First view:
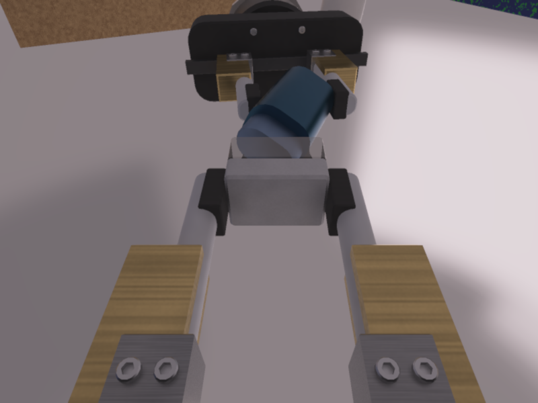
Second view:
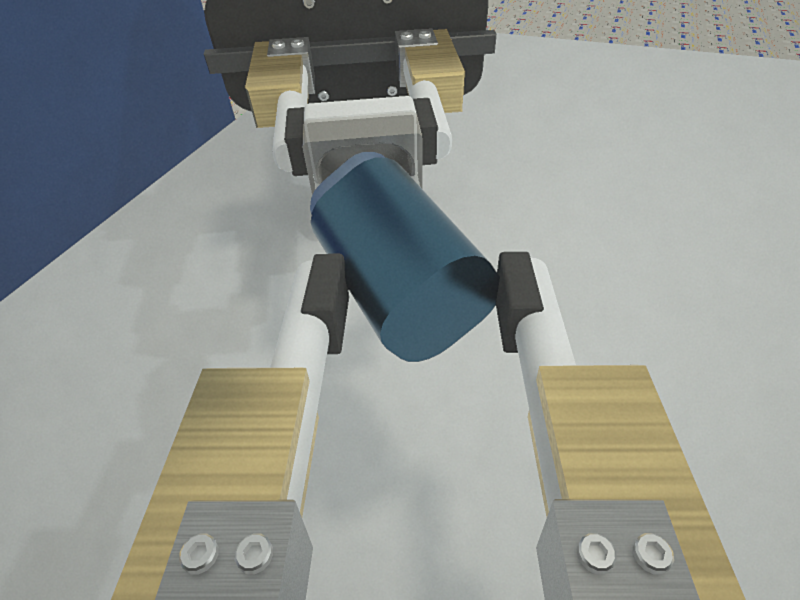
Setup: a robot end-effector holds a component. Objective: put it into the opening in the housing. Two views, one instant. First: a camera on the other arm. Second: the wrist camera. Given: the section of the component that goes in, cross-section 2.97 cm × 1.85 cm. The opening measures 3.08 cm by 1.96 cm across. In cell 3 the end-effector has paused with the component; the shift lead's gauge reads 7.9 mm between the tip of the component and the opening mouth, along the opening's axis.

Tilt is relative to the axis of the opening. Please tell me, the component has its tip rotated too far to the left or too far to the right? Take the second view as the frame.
Too far to the left.

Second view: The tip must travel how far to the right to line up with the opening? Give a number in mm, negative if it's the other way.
+6

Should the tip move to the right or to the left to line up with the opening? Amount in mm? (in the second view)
6 mm right

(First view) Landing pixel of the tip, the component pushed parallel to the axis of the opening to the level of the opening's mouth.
[263, 163]

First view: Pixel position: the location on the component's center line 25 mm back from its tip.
[283, 125]

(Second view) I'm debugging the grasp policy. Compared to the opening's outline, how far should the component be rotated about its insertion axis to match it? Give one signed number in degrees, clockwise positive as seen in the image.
28°

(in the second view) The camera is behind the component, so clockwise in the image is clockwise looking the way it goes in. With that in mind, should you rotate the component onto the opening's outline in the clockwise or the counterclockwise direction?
Rotate it in the clockwise direction.

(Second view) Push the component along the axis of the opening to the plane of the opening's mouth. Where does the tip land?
[348, 174]

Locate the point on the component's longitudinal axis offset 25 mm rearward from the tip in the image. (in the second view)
[384, 234]

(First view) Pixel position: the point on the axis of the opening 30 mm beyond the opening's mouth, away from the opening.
[276, 126]

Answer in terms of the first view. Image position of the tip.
[264, 152]

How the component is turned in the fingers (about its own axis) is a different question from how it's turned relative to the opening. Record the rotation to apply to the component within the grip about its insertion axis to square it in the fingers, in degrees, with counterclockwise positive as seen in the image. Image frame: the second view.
-28°

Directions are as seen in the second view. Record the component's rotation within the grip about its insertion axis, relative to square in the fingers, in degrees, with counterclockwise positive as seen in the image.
+28°

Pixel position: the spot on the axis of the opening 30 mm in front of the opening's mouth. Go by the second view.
[372, 233]

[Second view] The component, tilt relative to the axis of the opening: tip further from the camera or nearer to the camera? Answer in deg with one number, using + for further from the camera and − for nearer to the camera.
+1

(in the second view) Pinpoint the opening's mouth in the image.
[366, 173]

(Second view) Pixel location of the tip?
[349, 188]

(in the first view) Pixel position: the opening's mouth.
[276, 162]
